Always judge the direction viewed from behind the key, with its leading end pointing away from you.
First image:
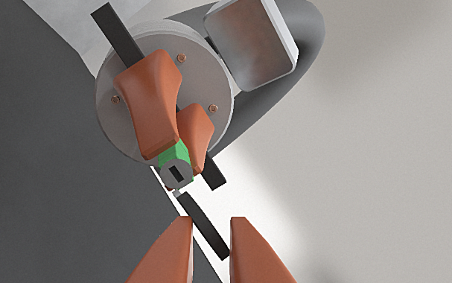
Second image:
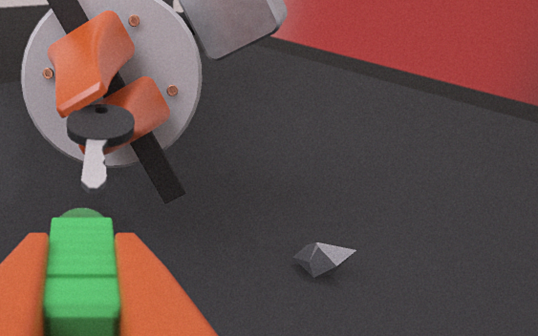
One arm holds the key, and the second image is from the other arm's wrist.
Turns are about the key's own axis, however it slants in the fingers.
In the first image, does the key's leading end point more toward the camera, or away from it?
away

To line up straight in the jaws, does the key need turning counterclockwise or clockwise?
clockwise
